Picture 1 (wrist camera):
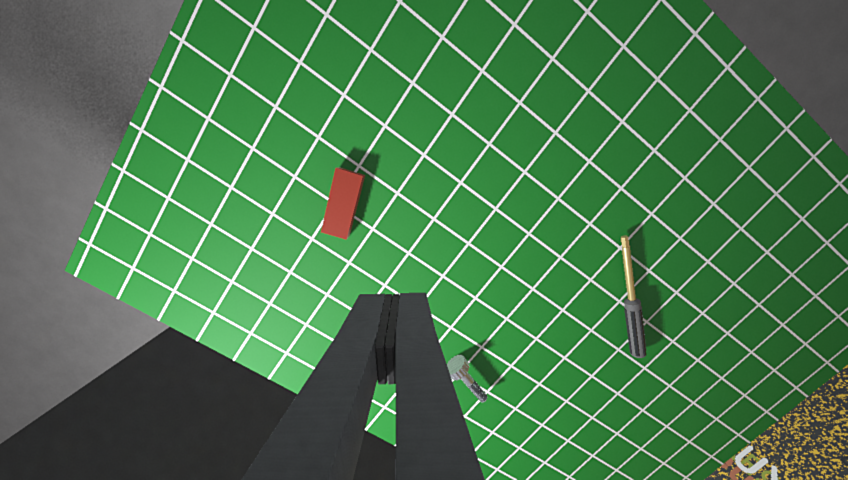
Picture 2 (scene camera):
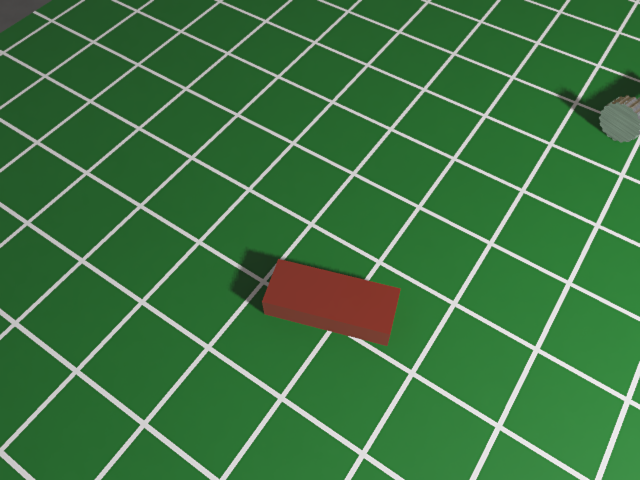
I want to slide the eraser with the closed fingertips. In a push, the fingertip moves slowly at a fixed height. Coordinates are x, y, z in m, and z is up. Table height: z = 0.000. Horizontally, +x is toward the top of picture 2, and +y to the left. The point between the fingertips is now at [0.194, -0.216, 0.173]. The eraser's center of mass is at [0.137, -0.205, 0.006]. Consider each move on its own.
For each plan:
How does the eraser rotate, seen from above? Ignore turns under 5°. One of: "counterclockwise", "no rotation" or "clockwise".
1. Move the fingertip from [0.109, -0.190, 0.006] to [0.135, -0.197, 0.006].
clockwise
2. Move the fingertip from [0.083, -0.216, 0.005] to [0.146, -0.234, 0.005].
counterclockwise
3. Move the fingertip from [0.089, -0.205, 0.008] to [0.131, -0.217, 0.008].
counterclockwise
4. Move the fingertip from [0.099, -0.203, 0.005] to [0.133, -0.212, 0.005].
counterclockwise
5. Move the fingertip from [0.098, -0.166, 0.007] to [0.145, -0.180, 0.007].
clockwise
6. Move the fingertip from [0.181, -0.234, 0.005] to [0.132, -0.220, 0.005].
clockwise
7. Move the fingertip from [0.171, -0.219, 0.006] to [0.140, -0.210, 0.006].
clockwise
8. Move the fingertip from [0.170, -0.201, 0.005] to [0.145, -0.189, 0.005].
counterclockwise
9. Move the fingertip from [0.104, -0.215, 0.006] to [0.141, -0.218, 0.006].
counterclockwise
